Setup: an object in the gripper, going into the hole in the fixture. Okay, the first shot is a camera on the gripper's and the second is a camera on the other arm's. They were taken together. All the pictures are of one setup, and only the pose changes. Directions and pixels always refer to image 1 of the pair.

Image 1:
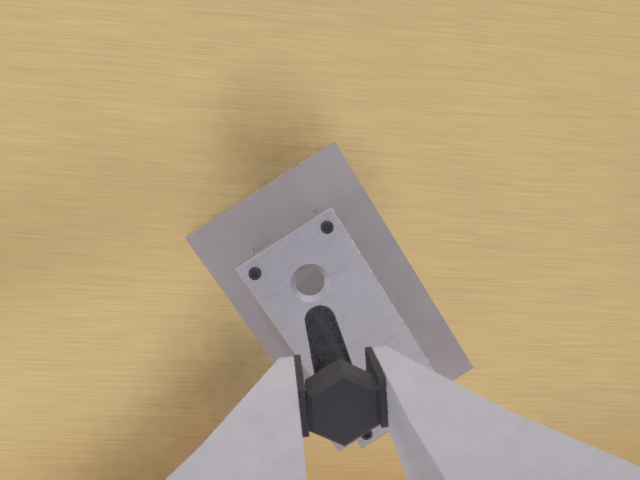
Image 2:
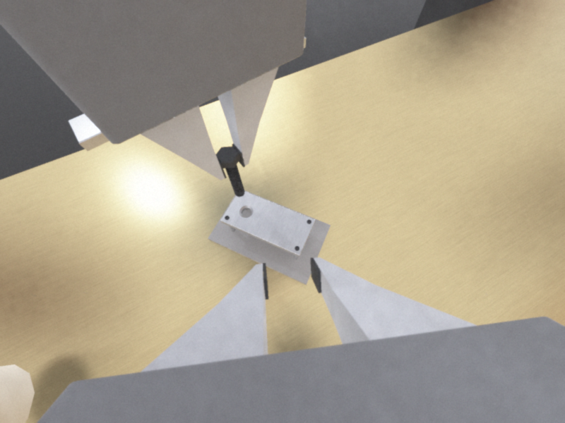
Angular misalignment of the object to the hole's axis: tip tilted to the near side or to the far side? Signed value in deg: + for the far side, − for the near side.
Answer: 0.0
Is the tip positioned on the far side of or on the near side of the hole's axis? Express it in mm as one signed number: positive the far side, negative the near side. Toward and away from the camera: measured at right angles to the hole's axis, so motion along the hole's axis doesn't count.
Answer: 0
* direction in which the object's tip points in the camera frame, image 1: [-0.09, -0.21, 0.97]

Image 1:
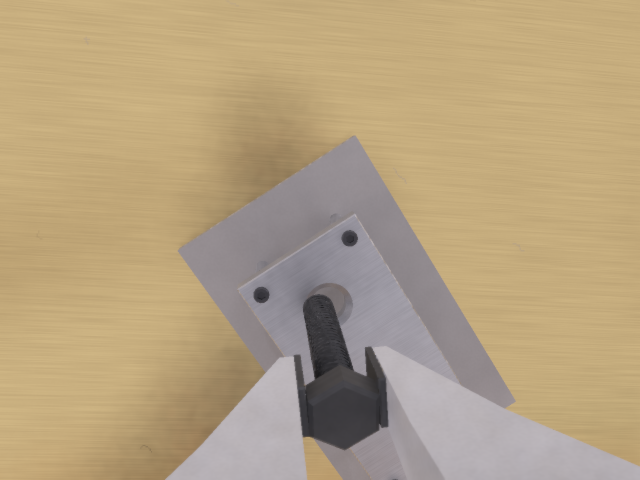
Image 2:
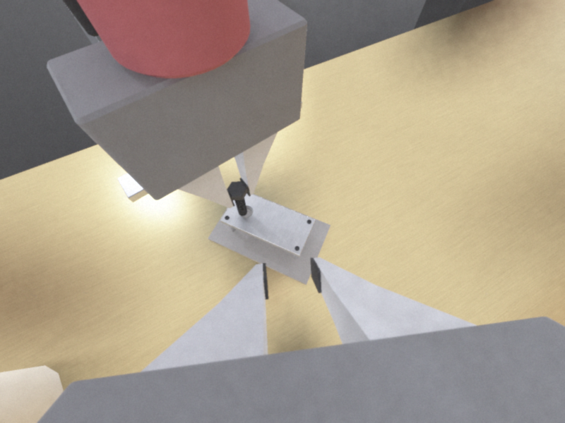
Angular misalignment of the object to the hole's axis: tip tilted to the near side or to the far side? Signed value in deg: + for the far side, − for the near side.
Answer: -6.4
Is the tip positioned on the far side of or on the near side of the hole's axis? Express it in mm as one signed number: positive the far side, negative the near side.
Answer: -1
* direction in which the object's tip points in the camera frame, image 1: [-0.10, -0.30, 0.95]
